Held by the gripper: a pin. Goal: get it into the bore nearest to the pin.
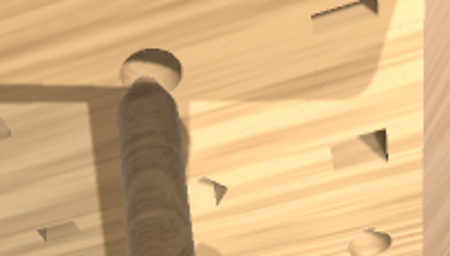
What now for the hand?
Tilt the pin's tail end 2° to the far side, pivoting on its tip. Move the pin 1 mm right and 2 mm to the near side. Then slide it straight in.
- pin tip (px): (145, 86)
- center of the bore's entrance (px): (151, 73)
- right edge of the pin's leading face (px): (158, 85)
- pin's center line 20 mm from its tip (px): (154, 181)

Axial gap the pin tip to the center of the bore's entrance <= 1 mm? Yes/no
yes
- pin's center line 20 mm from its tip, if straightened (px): (154, 185)
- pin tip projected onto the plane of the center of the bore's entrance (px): (145, 83)
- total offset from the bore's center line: 2 mm
